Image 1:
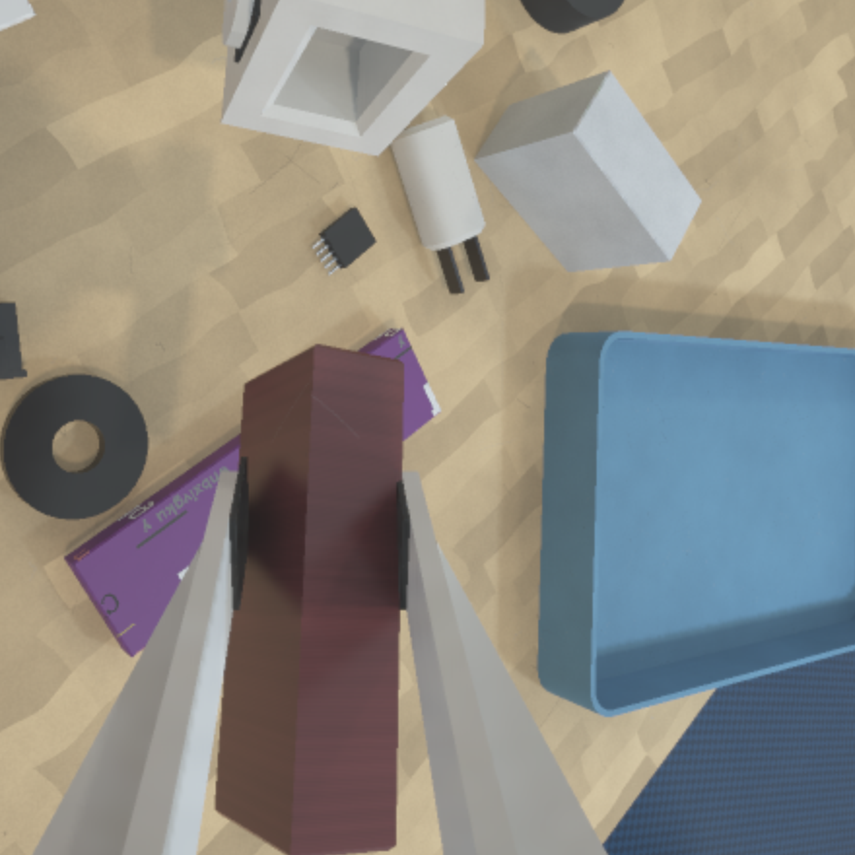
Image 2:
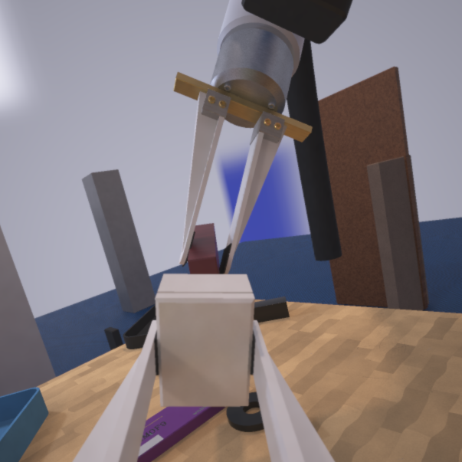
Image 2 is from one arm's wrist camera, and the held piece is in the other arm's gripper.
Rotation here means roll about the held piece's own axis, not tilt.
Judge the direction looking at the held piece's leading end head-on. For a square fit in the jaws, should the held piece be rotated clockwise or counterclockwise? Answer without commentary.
Clockwise
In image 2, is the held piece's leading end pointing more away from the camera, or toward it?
Toward
